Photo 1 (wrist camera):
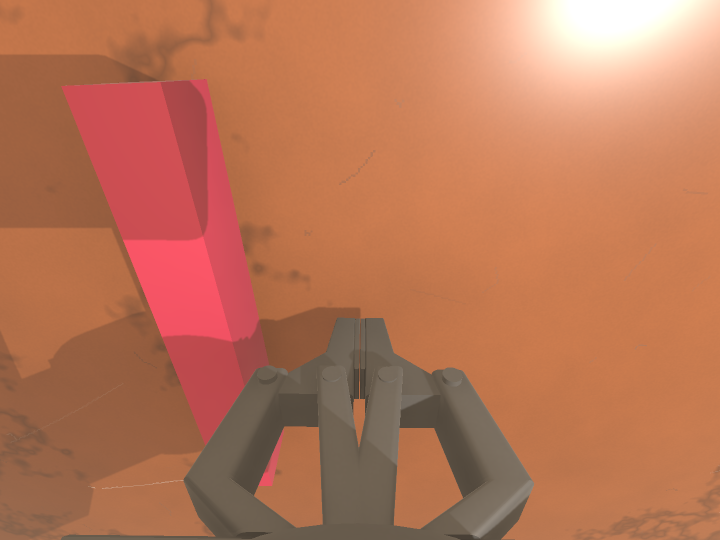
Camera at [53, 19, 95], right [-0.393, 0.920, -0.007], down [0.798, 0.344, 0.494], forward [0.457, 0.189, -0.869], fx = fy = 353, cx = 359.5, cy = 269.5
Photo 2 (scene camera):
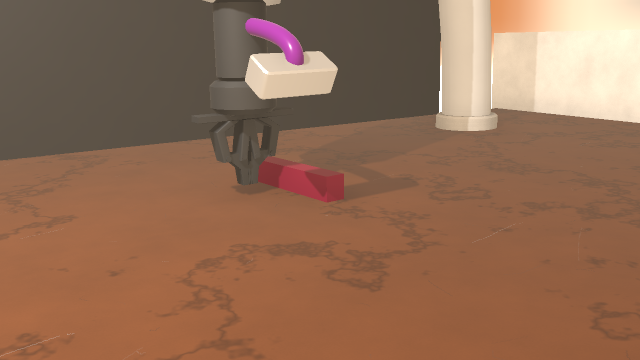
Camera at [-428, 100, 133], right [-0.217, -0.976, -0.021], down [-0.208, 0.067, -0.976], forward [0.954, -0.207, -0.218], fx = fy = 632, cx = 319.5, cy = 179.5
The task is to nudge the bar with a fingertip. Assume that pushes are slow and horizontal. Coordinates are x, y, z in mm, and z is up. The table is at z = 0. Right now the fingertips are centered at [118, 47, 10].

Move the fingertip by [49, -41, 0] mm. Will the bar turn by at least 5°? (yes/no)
yes

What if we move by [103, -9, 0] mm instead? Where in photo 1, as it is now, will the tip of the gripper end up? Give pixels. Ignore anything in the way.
[248, 496]
